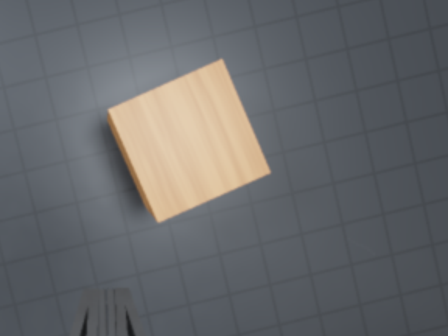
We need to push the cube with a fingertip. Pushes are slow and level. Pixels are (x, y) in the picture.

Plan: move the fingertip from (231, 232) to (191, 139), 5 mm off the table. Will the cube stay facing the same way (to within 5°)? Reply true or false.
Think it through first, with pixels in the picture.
In the picture, it goes mostly up.
The center of mass is at (179, 143). Projected to the push's height, it's at (171, 144).
The push's line passes right of the center of mass.
Pushing up, right of the center of mass, turns it counterclockwise.
Answer: false
